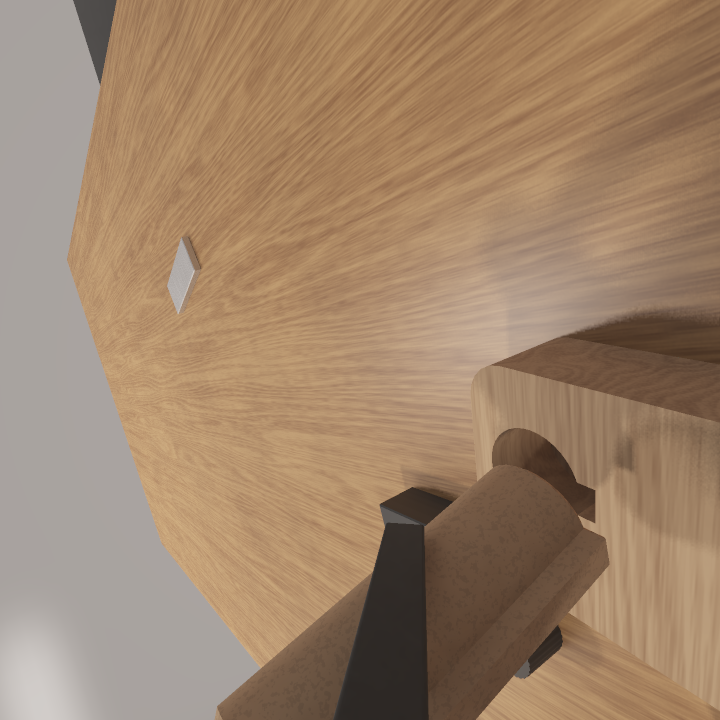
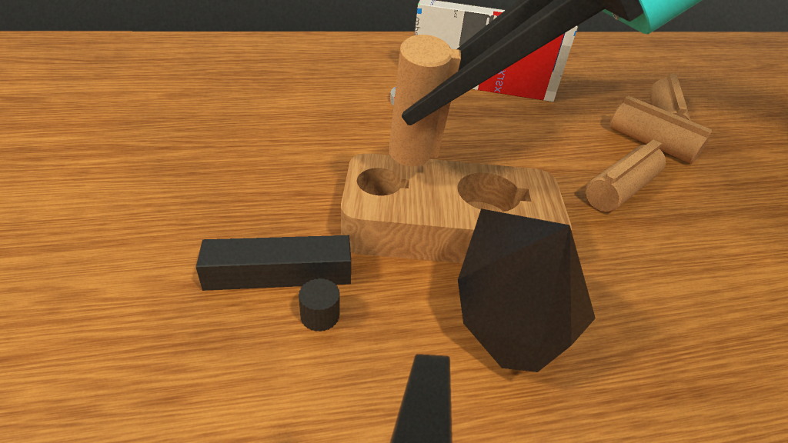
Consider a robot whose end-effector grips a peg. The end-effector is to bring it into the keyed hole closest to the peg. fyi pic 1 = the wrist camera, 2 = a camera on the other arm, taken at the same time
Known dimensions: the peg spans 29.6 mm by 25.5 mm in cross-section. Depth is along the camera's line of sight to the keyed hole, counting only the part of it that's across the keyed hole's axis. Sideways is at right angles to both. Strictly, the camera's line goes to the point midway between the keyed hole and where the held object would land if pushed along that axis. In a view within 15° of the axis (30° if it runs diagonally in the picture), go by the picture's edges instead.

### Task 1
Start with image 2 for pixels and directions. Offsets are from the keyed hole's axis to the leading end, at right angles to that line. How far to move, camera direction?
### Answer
7.2 mm toward the camera.
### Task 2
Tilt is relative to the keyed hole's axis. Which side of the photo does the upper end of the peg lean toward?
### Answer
The right.
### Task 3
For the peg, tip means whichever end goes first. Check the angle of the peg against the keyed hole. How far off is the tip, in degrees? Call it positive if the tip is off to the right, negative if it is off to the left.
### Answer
-1.6°
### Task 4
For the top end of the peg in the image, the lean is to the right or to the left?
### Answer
right
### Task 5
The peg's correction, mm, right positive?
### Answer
-16.6 mm
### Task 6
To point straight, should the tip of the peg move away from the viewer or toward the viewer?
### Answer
toward
